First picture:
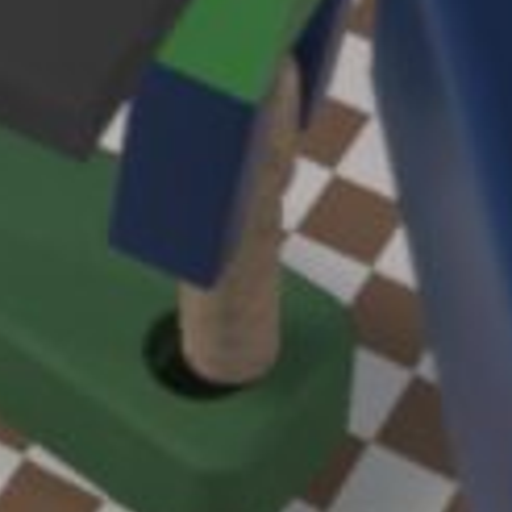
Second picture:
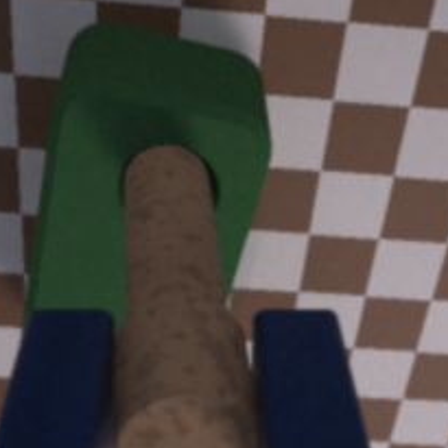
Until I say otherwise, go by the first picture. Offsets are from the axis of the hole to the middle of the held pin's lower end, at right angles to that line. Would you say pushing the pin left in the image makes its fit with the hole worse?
No

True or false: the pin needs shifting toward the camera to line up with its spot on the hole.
False

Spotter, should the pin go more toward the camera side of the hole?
No

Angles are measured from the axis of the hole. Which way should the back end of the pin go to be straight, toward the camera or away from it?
Away from the camera, by 3°.

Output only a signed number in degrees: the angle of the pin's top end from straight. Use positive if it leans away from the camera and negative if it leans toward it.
-3
